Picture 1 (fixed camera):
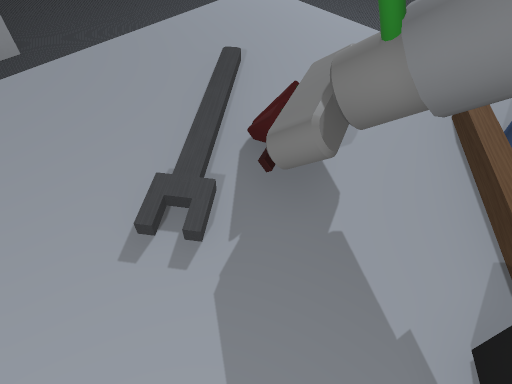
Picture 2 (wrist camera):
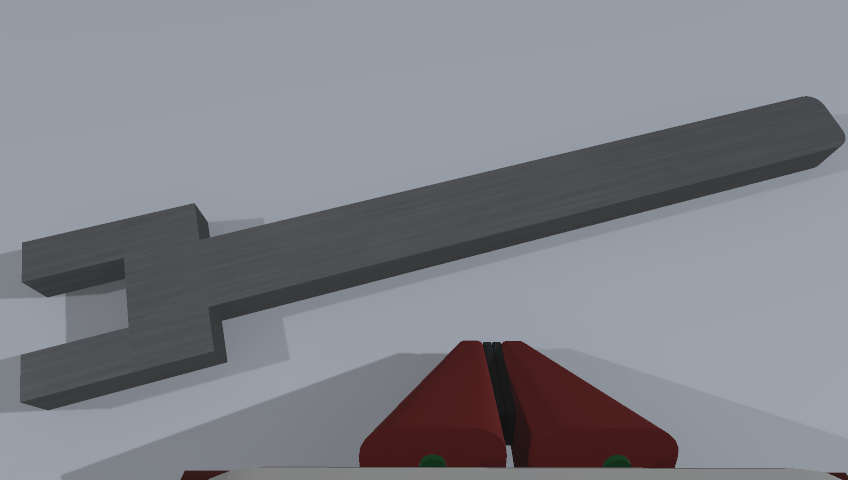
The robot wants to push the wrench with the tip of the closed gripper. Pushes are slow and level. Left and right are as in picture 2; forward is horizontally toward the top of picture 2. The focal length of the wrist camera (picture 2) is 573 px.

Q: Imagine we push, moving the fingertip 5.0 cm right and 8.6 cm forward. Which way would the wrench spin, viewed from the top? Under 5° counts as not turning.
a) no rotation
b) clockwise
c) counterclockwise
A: c
